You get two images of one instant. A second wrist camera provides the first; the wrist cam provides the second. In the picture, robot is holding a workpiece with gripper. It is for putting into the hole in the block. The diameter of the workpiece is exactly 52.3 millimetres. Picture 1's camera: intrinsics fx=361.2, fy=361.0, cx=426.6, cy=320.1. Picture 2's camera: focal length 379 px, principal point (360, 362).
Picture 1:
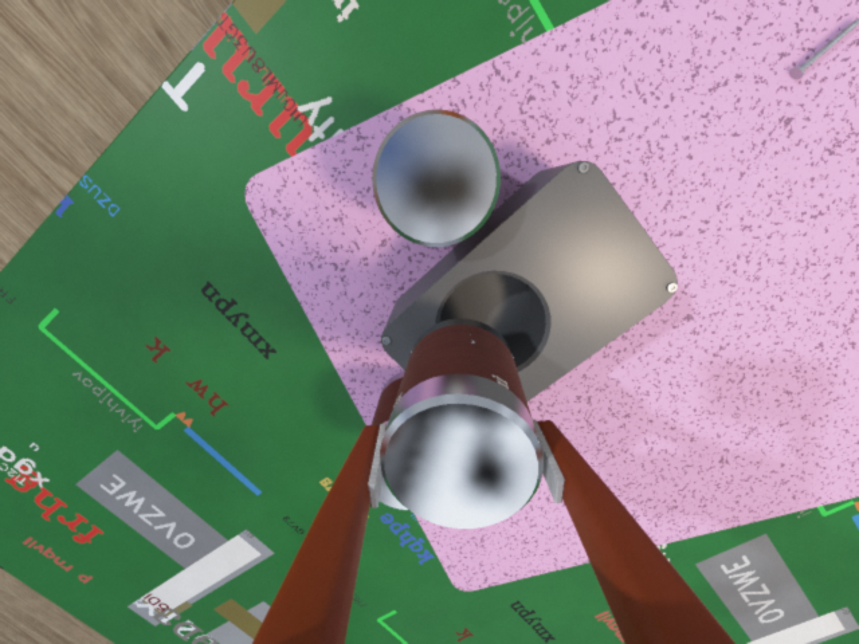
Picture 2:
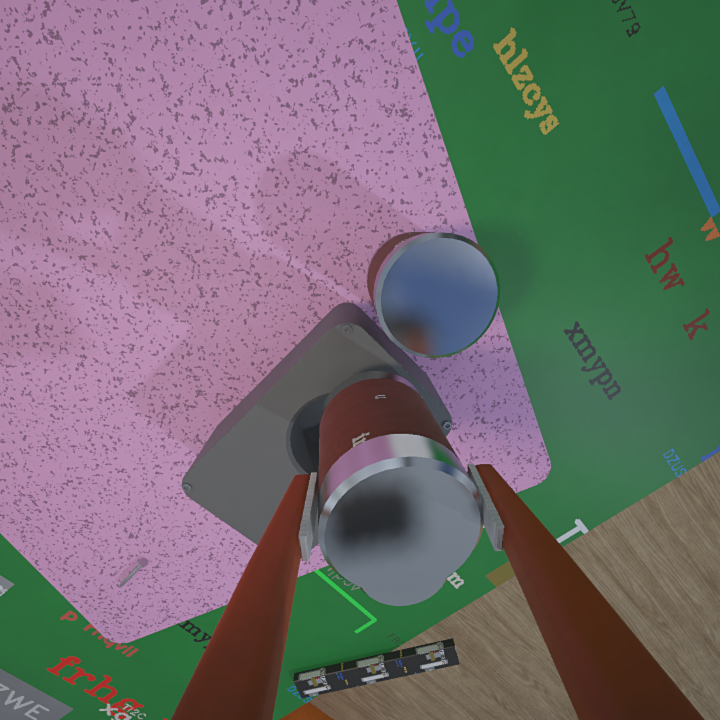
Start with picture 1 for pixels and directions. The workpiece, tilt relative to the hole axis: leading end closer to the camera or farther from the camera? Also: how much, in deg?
Farther, 1°
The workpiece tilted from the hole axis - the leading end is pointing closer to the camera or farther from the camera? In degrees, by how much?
Farther, 1°
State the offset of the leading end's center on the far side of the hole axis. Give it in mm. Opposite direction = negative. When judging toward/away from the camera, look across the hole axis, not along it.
13.2
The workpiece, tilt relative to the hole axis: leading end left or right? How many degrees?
Right, 3°
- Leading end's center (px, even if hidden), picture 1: (460, 365)
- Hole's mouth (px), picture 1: (492, 327)
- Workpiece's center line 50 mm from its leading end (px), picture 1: (460, 423)
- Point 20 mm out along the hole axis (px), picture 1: (498, 342)
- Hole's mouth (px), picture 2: (342, 443)
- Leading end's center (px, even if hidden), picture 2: (373, 419)
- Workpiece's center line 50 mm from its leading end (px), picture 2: (390, 483)
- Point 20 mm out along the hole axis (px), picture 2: (342, 465)
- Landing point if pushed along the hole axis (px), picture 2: (372, 411)
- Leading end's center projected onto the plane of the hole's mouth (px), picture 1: (460, 358)
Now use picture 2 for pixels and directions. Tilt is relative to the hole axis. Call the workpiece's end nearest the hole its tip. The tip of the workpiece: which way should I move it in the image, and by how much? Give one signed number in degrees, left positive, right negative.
-3°
